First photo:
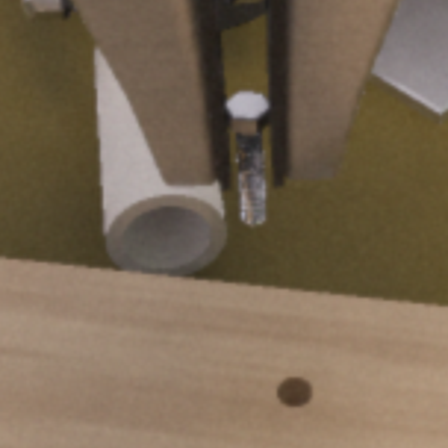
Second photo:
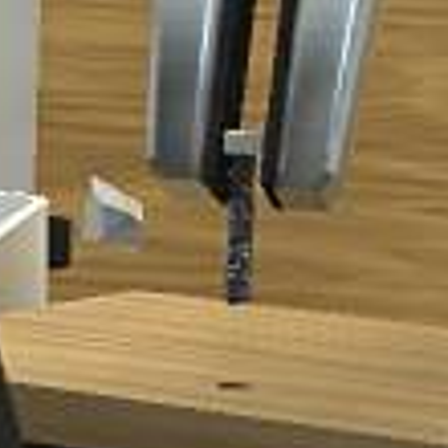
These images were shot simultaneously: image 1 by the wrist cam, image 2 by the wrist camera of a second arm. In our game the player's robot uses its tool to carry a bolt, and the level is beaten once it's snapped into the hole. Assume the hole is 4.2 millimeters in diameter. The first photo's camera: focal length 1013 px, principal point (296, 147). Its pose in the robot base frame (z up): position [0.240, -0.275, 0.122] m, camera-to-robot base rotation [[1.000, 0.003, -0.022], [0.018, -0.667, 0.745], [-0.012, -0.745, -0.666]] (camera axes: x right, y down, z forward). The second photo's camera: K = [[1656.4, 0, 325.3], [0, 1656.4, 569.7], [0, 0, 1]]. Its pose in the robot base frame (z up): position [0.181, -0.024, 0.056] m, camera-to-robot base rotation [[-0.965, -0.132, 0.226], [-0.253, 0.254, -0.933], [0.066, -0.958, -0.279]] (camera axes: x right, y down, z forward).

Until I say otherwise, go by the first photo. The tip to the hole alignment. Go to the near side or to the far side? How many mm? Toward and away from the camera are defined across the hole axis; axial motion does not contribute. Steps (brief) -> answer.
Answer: The first photo: tip at (253, 216), hole at (294, 391)
The second photo: tip at (237, 303), hole at (233, 386)
Let g be the gap along the axis, d the offset away from the first photo's camera, and s the offset to the right in the first photo
s ≈ -4.0 mm
In the first photo it looks 20.6 mm out along the axis: 0.57 g + 0.82 d + 0.02 s = 20.6
In the second photo it looks 8.6 mm out along the axis: 0.98 g - 0.17 d + 0.04 s = 8.6
Solving: g = 11.9 mm, d = 17.0 mm
Answer: Near side, 17.0 mm
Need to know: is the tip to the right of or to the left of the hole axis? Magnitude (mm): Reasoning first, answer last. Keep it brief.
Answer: Tip at (253, 216), hole at (294, 391)
Gap along the axis ≈ 11.8 mm
Pushed straight in, it lands at (257, 281)
Its miss has a component of 32.7 px left
Scale that way ≈ 8.19 px/mm
Offset = 32.7 / 8.19 = 4.0 mm
Answer: Left, 4.0 mm
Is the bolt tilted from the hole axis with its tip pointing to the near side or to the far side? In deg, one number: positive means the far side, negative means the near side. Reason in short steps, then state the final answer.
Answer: If it were straight, the bolt would be seen about 44° from end-on
It's seen about 44° from end-on
Its upper end leans 44 - 44 = 0°
Answer: 0
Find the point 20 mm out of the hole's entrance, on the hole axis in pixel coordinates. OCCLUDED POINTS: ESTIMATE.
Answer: (292, 278)
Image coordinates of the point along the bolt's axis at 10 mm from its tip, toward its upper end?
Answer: (250, 155)
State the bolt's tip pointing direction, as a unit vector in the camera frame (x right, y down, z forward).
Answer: [0.01, 0.74, 0.67]
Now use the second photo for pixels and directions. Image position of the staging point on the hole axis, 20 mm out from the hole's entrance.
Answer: (242, 211)
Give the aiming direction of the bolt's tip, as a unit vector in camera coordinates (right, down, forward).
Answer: [-0.07, 0.96, 0.28]
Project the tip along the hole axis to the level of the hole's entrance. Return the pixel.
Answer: (231, 415)
